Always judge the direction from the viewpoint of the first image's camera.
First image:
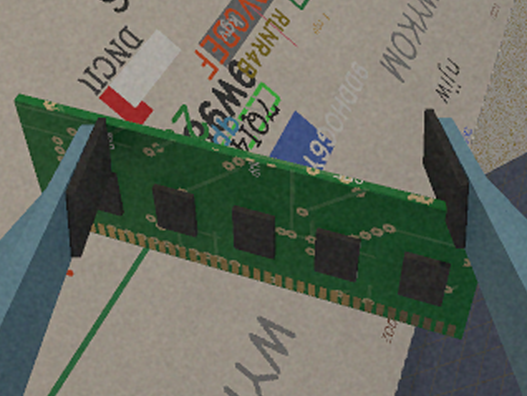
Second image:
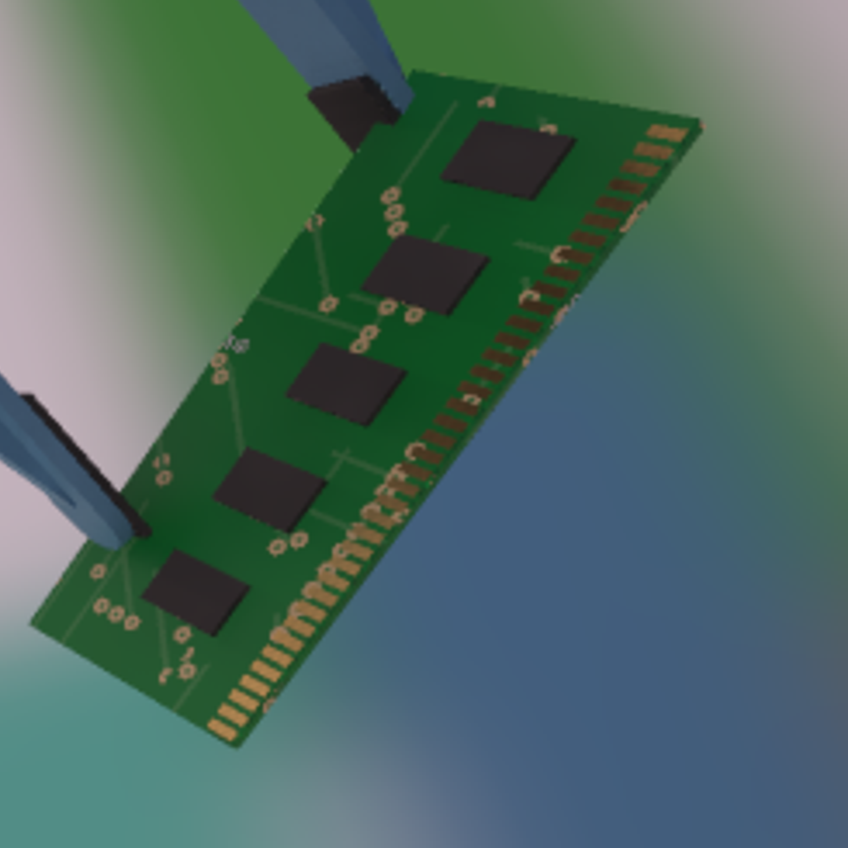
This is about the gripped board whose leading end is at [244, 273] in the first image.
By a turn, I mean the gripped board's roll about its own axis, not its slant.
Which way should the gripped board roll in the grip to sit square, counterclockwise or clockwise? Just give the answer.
counterclockwise
